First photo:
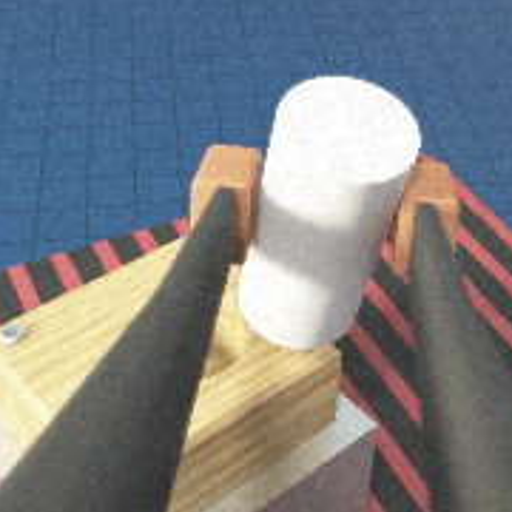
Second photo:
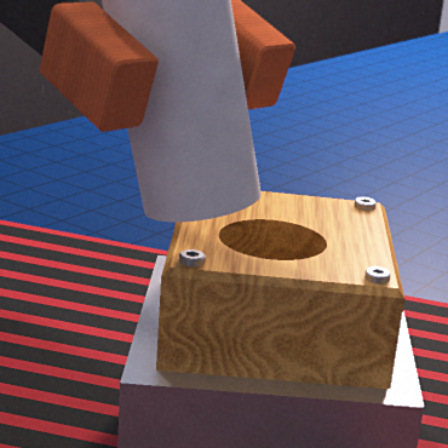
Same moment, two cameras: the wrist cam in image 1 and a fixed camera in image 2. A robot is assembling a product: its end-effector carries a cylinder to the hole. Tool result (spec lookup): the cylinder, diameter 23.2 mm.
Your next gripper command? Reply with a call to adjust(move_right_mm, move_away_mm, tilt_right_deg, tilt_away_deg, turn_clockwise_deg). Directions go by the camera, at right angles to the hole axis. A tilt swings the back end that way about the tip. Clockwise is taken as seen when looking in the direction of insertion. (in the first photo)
adjust(-21.5, 1.7, -7, 12, 0)
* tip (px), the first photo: (298, 297)
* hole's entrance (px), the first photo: (188, 336)
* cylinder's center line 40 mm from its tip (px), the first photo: (339, 159)
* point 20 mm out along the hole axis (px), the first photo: (185, 262)
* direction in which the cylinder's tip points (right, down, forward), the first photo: [-0.18, 0.66, 0.73]
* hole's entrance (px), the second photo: (273, 238)
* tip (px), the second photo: (203, 202)
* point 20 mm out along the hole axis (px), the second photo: (281, 150)
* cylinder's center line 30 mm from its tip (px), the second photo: (175, 50)
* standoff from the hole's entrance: 13 mm
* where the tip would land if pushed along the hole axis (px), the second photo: (198, 260)
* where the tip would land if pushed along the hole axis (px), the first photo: (295, 342)

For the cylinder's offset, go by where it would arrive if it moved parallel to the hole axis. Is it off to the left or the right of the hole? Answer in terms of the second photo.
left

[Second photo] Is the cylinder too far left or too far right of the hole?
left
